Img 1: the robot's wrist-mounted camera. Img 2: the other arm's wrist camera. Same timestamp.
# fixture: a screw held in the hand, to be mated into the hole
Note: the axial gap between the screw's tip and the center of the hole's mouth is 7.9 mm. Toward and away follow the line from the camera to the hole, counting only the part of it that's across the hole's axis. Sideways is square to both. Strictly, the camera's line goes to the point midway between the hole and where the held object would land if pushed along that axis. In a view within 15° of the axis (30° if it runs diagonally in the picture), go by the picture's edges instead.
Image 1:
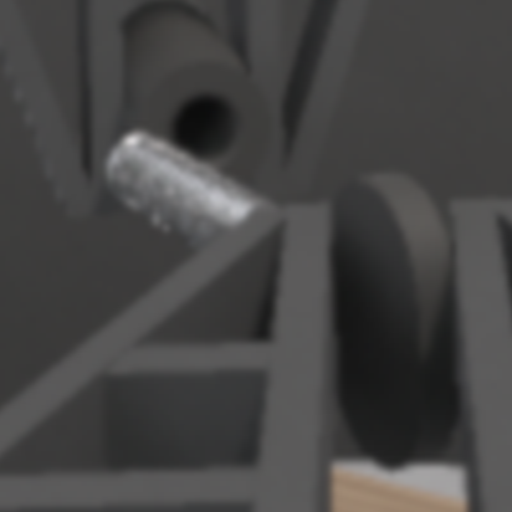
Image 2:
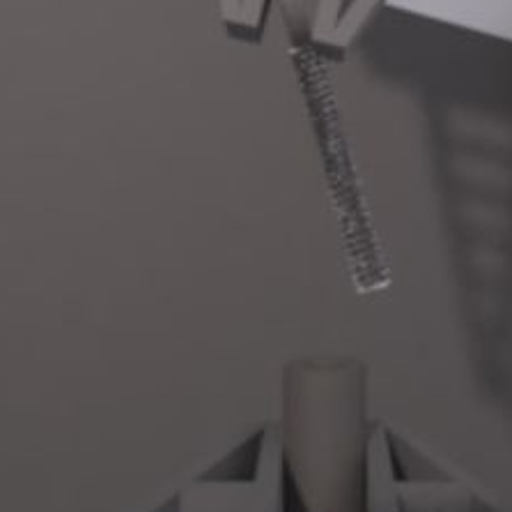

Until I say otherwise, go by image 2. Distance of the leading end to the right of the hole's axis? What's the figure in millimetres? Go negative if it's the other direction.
5.4
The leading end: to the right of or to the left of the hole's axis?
right
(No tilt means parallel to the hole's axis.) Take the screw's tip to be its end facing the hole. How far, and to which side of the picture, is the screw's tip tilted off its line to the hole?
16° to the right
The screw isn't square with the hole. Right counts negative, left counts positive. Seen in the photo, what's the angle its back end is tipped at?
16°
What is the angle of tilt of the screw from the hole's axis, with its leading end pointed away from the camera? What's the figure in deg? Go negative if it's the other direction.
1
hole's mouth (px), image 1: (204, 131)
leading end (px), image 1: (136, 167)
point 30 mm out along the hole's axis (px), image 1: (289, 280)
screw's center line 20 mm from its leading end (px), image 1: (283, 254)
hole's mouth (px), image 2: (324, 363)
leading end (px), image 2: (374, 287)
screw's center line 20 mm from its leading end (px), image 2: (322, 109)
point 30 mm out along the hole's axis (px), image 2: (324, 84)
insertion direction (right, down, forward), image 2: [0.00, 0.99, -0.16]
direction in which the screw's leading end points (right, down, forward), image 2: [0.28, 0.95, -0.15]
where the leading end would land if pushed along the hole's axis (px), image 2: (375, 363)
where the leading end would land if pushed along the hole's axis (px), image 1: (121, 134)
